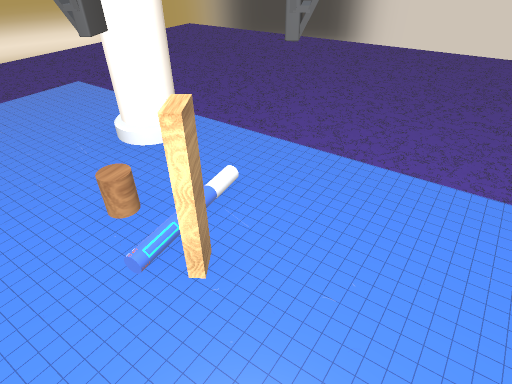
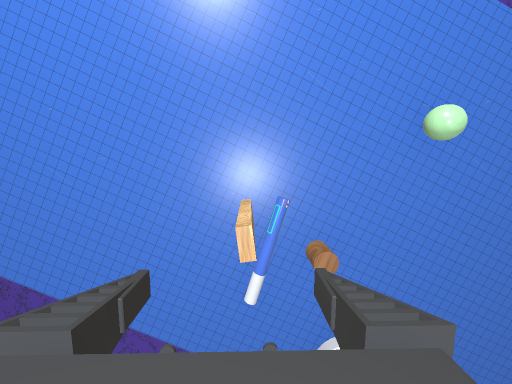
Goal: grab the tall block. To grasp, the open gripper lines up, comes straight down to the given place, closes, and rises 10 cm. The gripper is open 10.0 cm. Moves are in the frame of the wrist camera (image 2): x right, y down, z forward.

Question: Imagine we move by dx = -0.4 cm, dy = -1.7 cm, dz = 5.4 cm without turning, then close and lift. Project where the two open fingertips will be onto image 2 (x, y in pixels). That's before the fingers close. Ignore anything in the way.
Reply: (175, 237) and (294, 237)

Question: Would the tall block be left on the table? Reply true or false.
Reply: false
